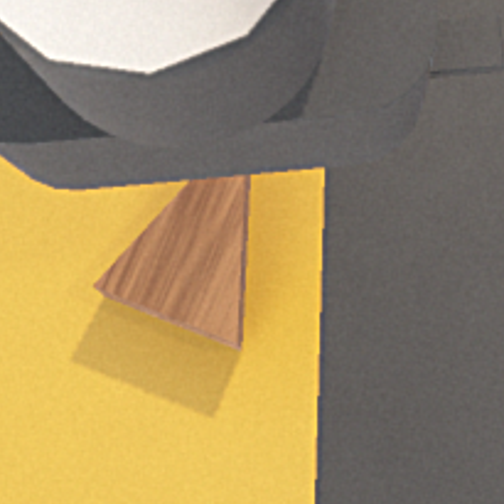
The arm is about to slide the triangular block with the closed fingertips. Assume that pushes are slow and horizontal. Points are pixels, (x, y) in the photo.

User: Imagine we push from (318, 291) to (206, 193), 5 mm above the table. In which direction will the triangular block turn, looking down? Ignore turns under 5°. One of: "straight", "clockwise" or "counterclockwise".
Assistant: counterclockwise
